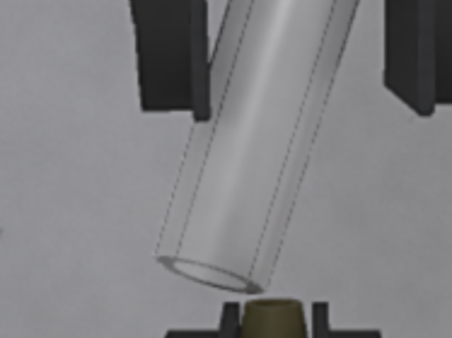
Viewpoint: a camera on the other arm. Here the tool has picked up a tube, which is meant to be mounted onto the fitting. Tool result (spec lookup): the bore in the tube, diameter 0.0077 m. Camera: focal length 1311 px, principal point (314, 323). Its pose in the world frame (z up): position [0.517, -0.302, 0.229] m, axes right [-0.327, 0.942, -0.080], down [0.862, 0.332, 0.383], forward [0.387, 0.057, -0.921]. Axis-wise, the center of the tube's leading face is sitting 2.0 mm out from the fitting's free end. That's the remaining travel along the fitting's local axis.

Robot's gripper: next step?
Tilt the tube's rear end 18° left, pivoting on its leading end. Move the tube 6.1 mm right and 5.1 mm to the near side. Then push it straight on.
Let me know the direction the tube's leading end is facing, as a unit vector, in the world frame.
[0.98, 0.04, 0.21]
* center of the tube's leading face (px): (210, 275)
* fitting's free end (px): (273, 303)
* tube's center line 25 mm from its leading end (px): (285, 29)
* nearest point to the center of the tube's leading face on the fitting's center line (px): (272, 282)
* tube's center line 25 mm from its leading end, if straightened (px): (202, 16)
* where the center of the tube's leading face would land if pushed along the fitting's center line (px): (210, 295)
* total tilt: 18°
